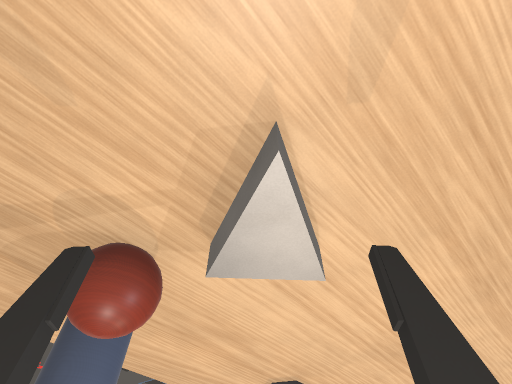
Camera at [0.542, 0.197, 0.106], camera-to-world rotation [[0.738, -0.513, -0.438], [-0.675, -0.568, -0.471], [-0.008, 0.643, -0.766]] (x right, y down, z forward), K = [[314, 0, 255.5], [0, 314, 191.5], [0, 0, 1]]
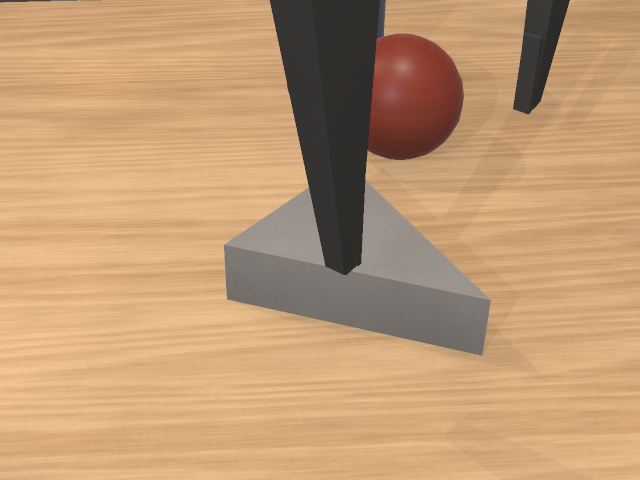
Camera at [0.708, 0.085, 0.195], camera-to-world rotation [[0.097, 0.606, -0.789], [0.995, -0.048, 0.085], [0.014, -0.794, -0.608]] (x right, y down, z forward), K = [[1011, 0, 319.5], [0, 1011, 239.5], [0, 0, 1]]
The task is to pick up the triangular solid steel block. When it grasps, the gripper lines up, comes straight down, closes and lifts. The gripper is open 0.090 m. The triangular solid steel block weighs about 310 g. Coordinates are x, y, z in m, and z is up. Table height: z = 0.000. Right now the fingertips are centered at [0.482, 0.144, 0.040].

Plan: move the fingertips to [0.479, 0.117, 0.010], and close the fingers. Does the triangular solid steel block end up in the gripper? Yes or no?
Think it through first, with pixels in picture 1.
Open fingertips: [172, 229] and [376, 228]
Their height above the table: 0.010 m
Way in: clear.
The fingers overlap it by 0.010 m from their tips.
Width at the pads: 0.038 m
Once gripped, the pads press on it about 20° from head-on.
Weight: about 310 g
Center of mass: [268, 228], 0.000 m horizontally from the middle of where it's gripped
The pads can hold that.
Answer: Yes

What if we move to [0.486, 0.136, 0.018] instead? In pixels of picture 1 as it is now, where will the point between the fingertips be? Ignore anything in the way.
[256, 209]
